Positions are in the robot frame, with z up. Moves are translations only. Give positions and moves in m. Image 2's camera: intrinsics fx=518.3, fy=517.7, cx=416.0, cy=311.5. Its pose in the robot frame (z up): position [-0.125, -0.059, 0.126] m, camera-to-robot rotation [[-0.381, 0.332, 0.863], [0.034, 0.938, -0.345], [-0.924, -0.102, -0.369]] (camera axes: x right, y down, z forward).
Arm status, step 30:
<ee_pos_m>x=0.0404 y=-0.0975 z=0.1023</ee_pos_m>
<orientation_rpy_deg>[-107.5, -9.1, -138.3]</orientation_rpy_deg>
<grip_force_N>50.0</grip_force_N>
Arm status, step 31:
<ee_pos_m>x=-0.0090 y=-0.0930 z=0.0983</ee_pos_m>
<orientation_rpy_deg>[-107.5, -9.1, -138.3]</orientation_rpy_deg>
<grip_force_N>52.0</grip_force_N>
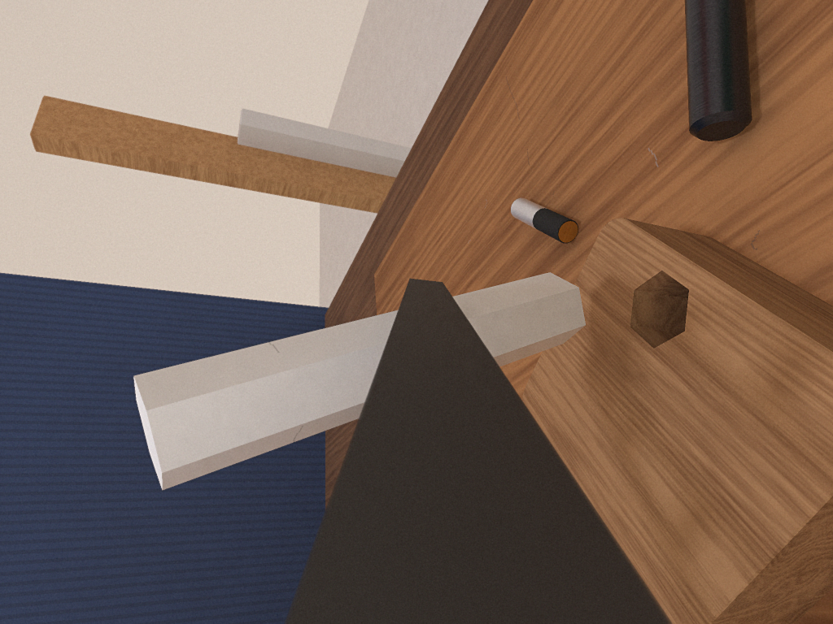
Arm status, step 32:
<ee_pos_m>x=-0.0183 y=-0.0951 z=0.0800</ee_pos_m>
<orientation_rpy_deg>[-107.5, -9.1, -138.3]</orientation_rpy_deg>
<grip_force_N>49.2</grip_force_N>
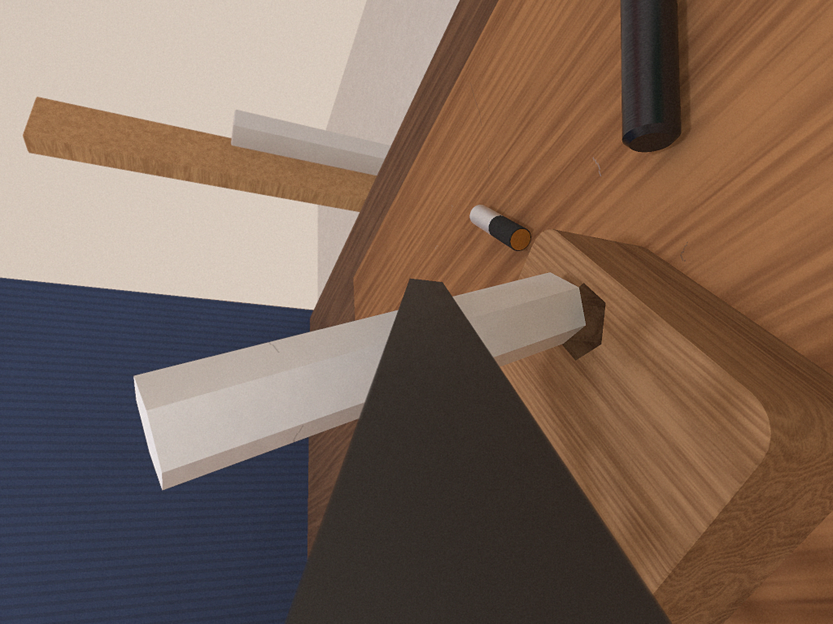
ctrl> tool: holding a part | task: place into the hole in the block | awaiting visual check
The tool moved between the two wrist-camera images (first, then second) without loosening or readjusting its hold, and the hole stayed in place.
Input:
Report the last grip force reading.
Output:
49.2 N

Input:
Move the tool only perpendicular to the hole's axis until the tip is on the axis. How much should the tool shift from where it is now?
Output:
x=-0.0044 y=0.0050 z=0.0000

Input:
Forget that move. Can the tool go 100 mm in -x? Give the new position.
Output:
x=-0.1183 y=-0.0951 z=0.0800

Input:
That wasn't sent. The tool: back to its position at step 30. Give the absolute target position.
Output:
x=0.0404 y=-0.0975 z=0.1023
